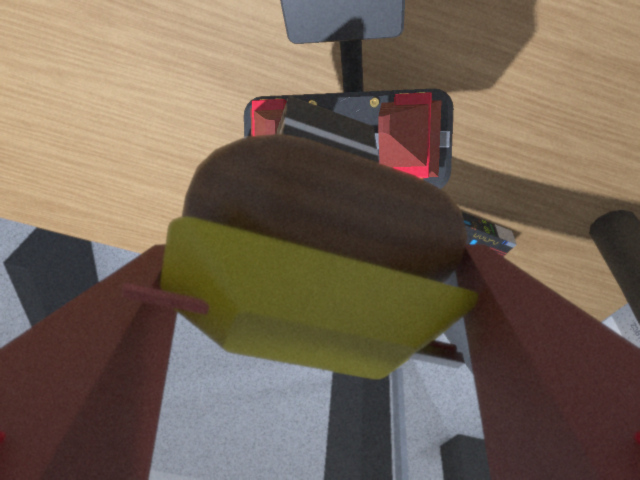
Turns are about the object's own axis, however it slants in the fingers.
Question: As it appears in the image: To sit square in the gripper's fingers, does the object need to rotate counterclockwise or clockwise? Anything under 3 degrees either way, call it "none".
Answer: counterclockwise
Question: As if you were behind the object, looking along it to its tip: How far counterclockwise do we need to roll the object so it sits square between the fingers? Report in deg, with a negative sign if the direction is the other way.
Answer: 21
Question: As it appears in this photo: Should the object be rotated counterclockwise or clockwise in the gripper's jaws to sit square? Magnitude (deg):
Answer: 21 degrees counterclockwise
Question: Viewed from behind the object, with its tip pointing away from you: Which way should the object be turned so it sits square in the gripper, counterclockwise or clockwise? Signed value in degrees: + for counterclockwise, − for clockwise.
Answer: 21
